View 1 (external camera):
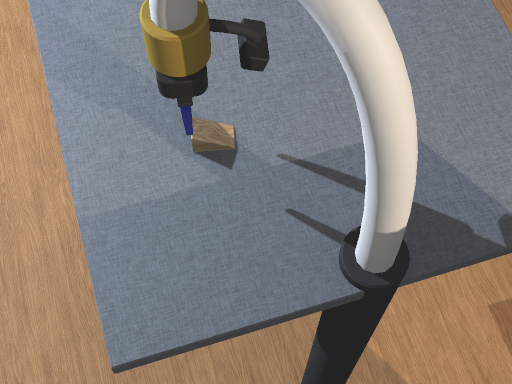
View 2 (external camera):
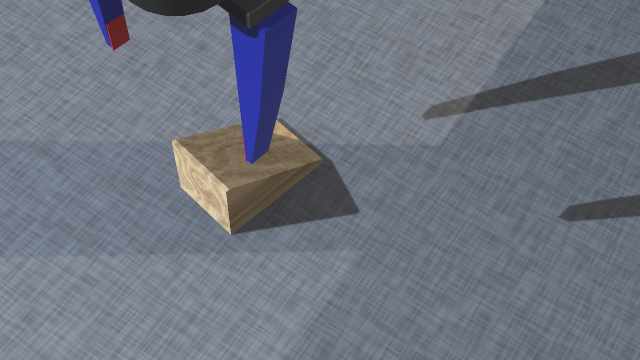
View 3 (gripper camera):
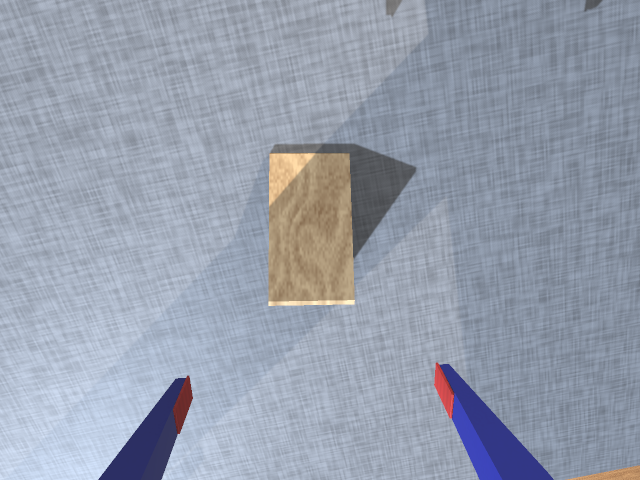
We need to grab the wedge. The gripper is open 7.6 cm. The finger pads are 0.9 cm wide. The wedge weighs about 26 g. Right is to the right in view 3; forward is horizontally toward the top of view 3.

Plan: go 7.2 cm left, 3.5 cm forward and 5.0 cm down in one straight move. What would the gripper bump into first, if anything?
Nothing
